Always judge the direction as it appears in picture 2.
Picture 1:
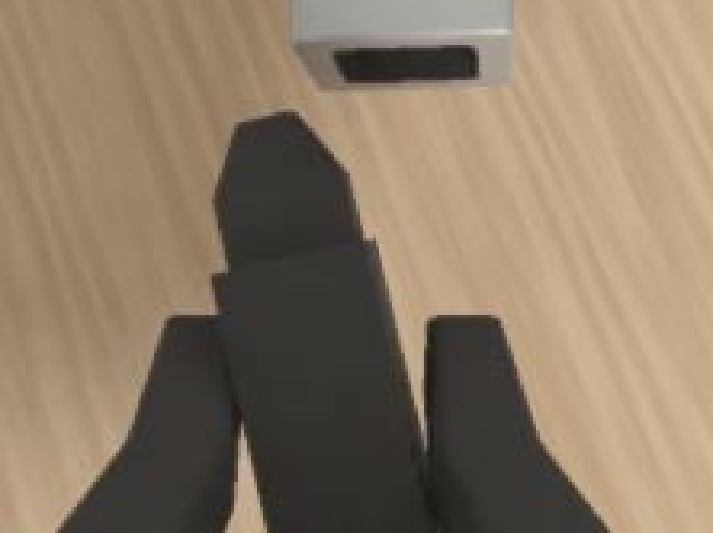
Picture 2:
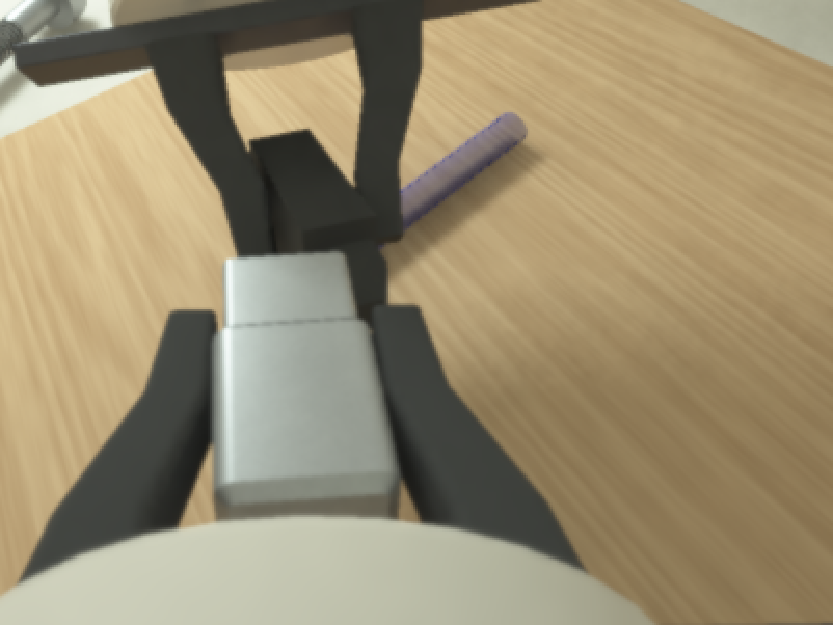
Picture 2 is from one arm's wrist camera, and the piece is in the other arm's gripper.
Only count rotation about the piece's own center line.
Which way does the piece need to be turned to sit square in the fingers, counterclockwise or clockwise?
Counterclockwise
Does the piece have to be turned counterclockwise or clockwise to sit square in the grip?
Counterclockwise
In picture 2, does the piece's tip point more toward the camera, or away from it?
Toward
